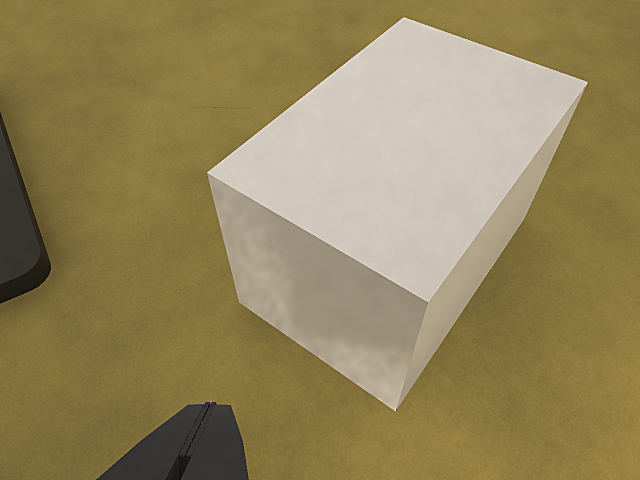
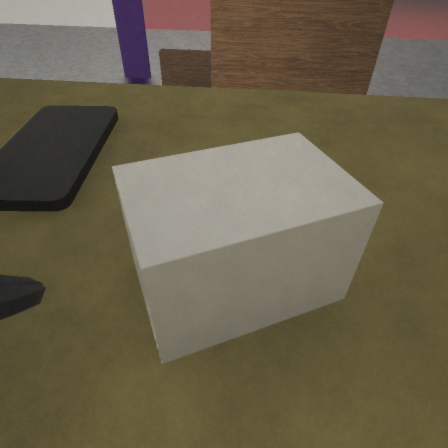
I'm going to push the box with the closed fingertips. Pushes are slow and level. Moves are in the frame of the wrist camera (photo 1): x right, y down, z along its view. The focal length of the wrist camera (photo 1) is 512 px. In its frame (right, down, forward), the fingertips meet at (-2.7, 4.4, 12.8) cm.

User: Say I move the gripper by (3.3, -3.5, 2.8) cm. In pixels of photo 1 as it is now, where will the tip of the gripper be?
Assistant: (340, 268)

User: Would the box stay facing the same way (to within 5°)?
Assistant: Yes.

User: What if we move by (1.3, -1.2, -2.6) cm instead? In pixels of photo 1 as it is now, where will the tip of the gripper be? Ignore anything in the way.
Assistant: (248, 398)
